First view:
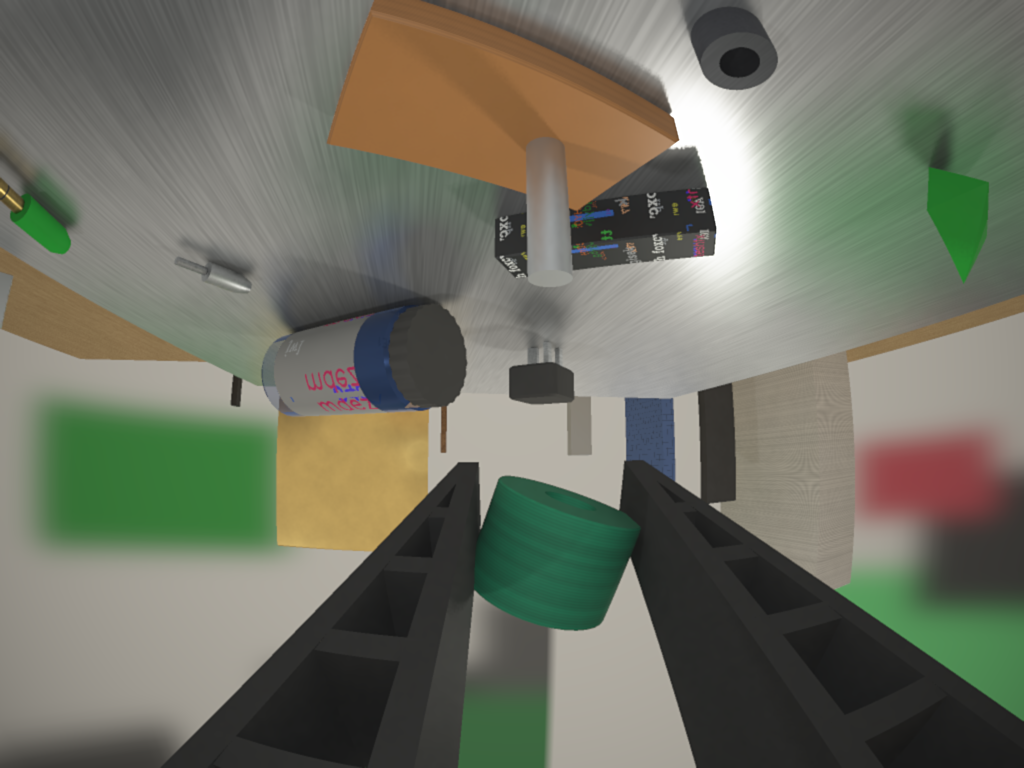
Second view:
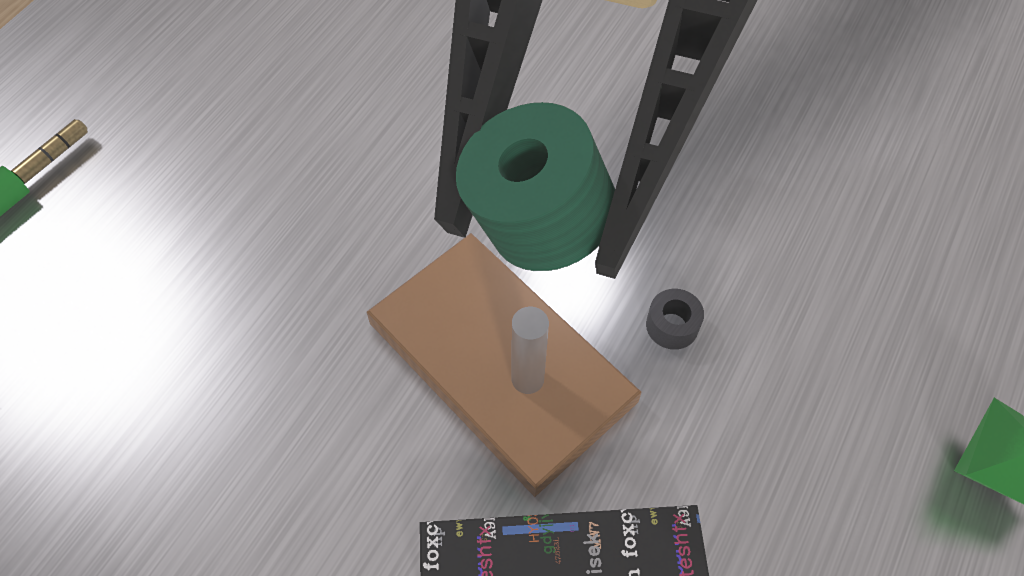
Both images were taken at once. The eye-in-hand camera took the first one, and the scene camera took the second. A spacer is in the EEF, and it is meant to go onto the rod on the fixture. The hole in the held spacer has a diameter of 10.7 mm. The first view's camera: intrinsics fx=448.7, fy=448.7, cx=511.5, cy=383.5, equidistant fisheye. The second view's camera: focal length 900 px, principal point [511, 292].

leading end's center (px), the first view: [570, 500]
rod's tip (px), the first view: [550, 278]
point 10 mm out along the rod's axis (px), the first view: [551, 322]
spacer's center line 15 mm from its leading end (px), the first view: [545, 569]
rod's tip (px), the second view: [530, 322]
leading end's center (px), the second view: [553, 214]
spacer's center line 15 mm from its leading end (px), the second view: [531, 175]
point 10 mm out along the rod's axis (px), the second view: [531, 304]
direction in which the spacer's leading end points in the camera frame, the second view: [0.34, 0.47, 0.82]
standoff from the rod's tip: 0.0471 m
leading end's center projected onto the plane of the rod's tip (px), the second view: [545, 314]
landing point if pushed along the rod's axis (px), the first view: [566, 272]
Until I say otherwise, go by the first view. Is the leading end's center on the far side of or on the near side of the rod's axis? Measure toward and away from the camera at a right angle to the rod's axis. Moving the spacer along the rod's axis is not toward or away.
near side
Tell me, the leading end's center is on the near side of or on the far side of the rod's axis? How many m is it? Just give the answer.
0.0034 m to the near side
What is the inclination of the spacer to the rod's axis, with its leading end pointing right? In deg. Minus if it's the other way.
20
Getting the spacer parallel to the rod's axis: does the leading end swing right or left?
left
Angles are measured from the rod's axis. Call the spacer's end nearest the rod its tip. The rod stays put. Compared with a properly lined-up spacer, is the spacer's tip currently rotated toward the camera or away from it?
The tip is rotated 4° toward the camera.
